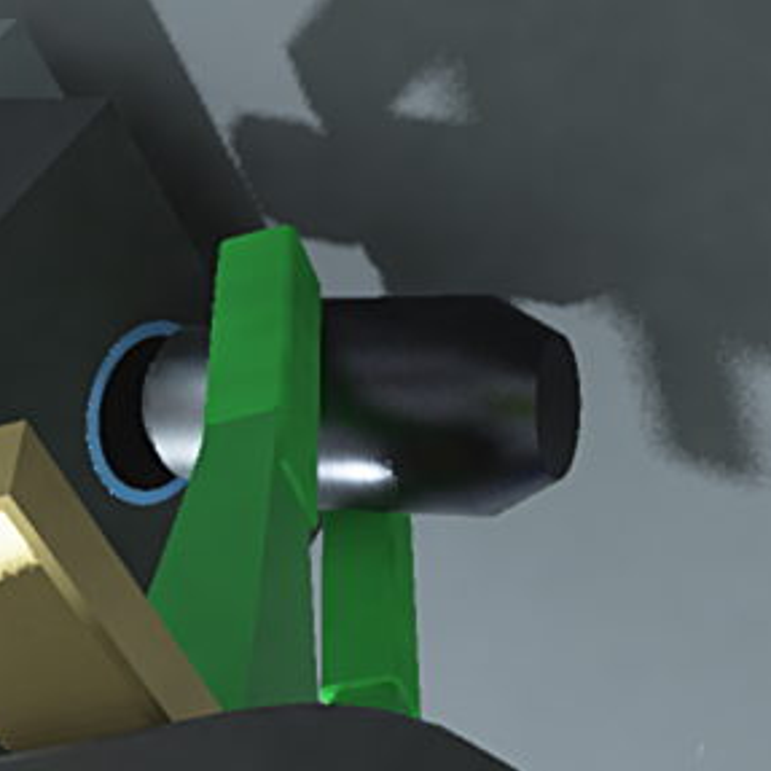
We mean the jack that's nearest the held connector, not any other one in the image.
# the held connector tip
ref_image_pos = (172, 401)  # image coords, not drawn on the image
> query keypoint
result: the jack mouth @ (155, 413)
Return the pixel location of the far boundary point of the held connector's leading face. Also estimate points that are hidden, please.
(199, 407)
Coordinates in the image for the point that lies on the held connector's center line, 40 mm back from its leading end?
(514, 405)
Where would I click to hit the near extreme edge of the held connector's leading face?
(142, 395)
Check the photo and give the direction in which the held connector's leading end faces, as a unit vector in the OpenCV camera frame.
[-0.90, 0.00, 0.43]
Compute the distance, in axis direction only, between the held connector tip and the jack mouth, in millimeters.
1.3 mm
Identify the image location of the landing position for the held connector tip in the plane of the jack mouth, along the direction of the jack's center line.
(163, 399)
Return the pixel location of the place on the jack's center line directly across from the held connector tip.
(163, 414)
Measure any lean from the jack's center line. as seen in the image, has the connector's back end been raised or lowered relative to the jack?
it's been raised.
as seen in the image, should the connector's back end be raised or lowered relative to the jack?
it should be lowered.
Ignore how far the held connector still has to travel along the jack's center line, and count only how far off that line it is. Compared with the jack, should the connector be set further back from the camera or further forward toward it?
Further forward
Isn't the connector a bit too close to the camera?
No
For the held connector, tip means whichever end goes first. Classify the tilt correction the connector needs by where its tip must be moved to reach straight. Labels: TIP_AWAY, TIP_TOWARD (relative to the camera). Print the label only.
TIP_AWAY
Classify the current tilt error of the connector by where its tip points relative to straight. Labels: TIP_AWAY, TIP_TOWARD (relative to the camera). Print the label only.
TIP_TOWARD
